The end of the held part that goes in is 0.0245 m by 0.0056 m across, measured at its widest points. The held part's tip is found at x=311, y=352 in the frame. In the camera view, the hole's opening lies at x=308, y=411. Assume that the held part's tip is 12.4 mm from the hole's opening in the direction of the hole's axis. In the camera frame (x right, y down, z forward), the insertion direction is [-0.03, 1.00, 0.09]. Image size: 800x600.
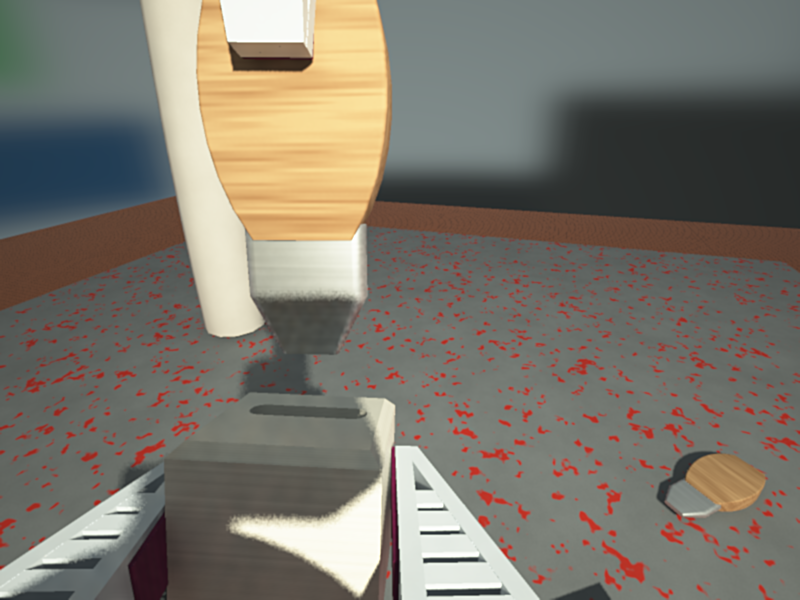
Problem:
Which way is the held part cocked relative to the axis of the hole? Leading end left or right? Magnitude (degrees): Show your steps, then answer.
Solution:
Leading end at x=311, y=352
50 mm back along its center line: x=299, y=100
If it were straight, that would be at x=313, y=110
The difference has a component of 13.9 px left
At about 5.25 px/mm, that's 13.9 / 5.25 = 2.6 mm
Its rear end leans asin(2.6 / 50) = 3° that way, so its leading end points right
=> right, 3 degrees

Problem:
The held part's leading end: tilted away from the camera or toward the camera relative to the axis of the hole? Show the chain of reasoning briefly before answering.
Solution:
If it were straight, the held part would be seen about 78° from end-on
It's seen about 71° from end-on
Its rear end leans 78 - 71 = 7° toward the camera, so its leading end points away from the camera
=> away

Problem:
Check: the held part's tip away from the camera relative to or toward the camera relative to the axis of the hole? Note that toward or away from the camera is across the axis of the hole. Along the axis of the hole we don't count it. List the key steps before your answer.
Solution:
Leading end at x=311, y=352, hole at x=308, y=411
Gap along the axis ≈ 12.4 mm
Pushed straight in, it lands at x=310, y=408
Its miss has a component of 3.1 px away from the camera
Scale that way ≈ 1.63 px/mm
Offset = 3.1 / 1.63 = 1.9 mm
=> away

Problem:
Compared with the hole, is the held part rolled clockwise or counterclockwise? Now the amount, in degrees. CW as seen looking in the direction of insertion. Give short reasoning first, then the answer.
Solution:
Across its leading end, its midline runs from x=283, y=351 to x=339, y=352
Matched to the hole, that would run from x=283, y=351 to x=339, y=352
So it's rolled about 0°
=> 0 degrees

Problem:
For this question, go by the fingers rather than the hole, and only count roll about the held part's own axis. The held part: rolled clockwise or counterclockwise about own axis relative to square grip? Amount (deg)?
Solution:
clockwise, 1 degree

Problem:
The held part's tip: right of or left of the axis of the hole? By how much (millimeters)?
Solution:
right, 0.5 mm

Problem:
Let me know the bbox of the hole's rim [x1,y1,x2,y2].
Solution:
[245, 403, 368, 419]

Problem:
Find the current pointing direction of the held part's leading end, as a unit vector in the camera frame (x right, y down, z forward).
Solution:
[0.00, 0.98, 0.21]

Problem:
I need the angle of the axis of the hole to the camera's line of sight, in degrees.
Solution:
70 degrees
